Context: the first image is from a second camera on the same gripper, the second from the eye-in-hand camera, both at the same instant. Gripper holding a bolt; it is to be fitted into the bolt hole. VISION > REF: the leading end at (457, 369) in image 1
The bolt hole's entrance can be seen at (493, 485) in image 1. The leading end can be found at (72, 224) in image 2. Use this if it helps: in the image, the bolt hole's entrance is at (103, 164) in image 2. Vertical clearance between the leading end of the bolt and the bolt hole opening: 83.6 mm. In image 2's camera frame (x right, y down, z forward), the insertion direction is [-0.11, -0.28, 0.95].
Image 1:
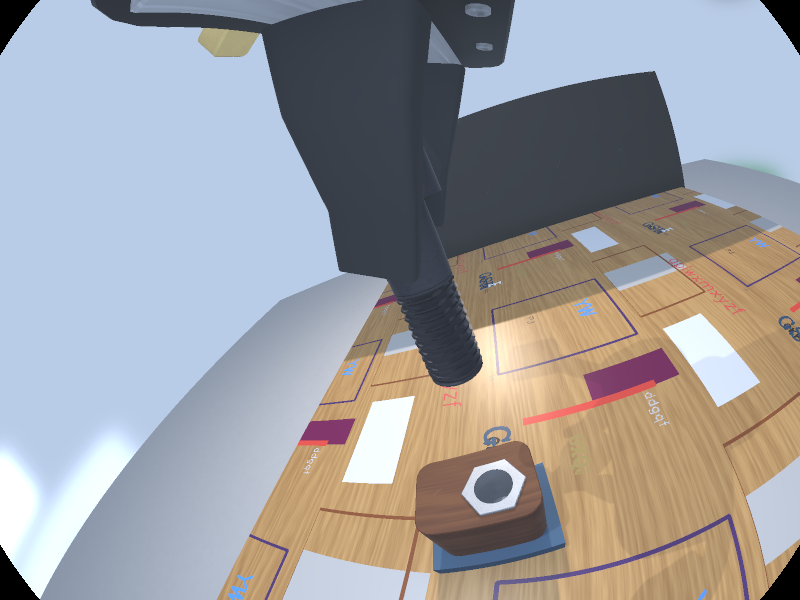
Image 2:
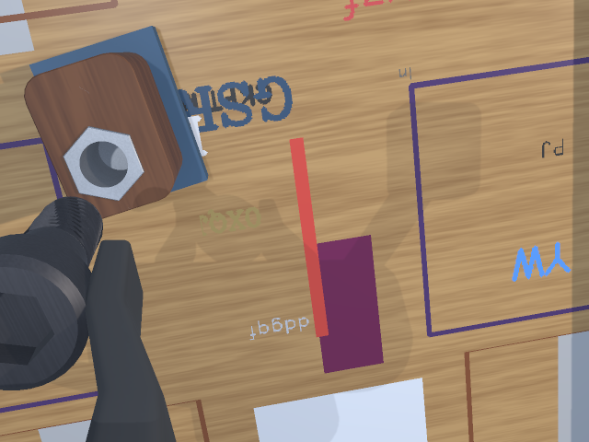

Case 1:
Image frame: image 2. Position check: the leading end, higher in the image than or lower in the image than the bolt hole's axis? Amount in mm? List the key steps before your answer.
Leading end at (72, 224), bolt hole at (103, 164)
Gap along the axis ≈ 83.6 mm
Pushed straight in, it lands at (118, 172)
Its miss has a component of 8.5 px toward the bottom of the picture
Scale that way ≈ 2.16 px/mm
Offset = 8.5 / 2.16 = 3.9 mm
Final answer: 3.9 mm lower
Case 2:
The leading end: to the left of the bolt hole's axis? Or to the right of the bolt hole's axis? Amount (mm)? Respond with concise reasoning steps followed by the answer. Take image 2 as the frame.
Leading end at (72, 224), bolt hole at (103, 164)
Gap along the axis ≈ 83.6 mm
Pushed straight in, it lands at (118, 172)
Its miss has a component of 13.9 px to the right
Scale that way ≈ 2.24 px/mm
Offset = 13.9 / 2.24 = 6.2 mm
Final answer: 6.2 mm right
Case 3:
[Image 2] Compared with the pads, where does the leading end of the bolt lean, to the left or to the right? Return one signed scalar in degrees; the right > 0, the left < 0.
-9
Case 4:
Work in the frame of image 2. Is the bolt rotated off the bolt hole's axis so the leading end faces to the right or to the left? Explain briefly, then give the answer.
Leading end at (72, 224)
50 mm back along its center line: (36, 283)
If it were straight, that would be at (20, 283)
The difference has a component of 16.0 px to the right
At about 4.29 px/mm, that's 16.0 / 4.29 = 3.7 mm
Its back end leans asin(3.7 / 50) = 4° that way, so its leading end points to the left
Final answer: Left
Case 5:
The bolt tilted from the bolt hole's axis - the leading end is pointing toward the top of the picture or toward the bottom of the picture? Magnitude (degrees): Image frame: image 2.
0°
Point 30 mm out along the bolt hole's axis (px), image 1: (480, 460)
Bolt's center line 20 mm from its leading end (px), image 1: (438, 322)
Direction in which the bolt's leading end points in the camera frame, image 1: [0.38, 0.87, 0.30]
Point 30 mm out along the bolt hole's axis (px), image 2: (88, 178)
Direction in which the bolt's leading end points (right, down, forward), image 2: [-0.18, -0.28, 0.94]
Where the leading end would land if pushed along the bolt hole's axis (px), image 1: (501, 475)
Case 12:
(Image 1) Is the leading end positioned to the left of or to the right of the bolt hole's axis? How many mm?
6.4 mm right
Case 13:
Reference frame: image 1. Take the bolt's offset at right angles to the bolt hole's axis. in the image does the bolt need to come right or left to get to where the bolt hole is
left
